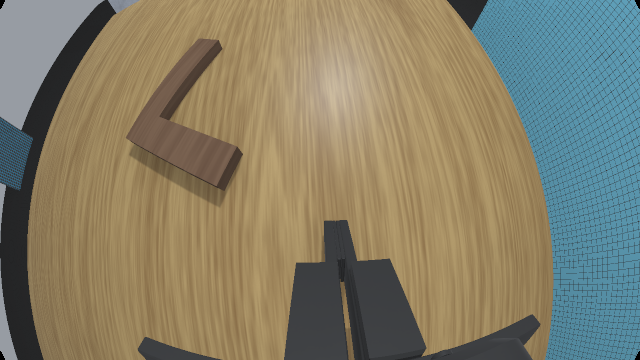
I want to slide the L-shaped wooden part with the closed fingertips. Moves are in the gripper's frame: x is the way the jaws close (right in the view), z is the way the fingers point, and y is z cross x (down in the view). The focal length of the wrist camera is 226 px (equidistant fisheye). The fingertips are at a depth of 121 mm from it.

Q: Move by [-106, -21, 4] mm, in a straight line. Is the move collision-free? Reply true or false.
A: true

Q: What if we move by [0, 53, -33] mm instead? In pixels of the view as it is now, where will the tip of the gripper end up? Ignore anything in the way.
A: [337, 336]

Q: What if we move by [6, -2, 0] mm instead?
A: [347, 228]

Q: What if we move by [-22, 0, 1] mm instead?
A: [295, 230]
